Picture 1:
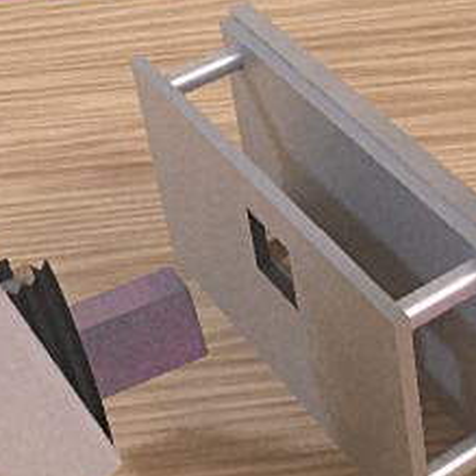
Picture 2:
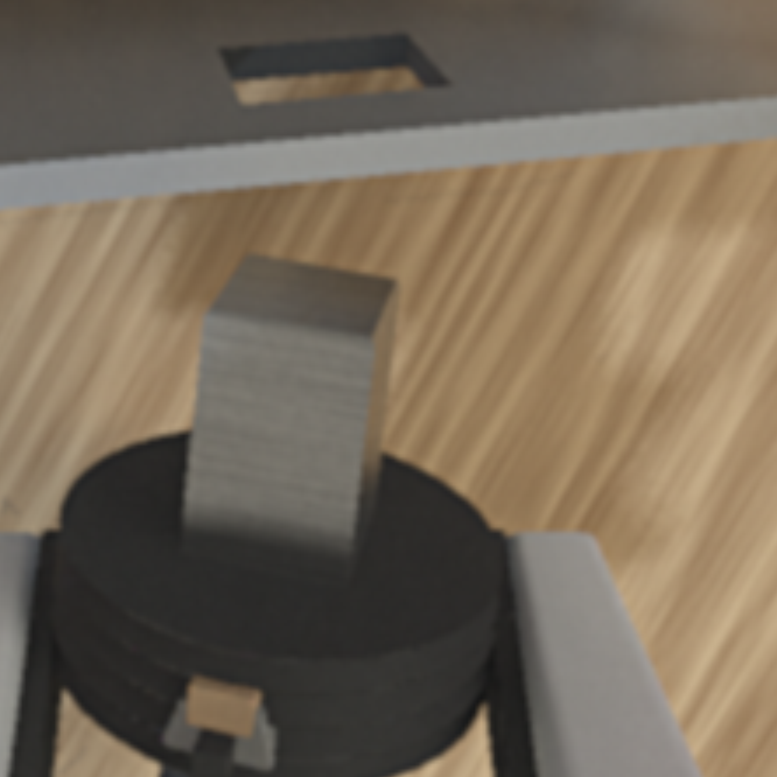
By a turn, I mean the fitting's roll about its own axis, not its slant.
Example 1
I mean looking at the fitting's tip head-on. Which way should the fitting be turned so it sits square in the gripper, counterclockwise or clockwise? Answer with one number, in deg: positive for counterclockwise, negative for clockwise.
+13

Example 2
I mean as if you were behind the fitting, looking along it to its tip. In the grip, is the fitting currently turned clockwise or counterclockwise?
counterclockwise
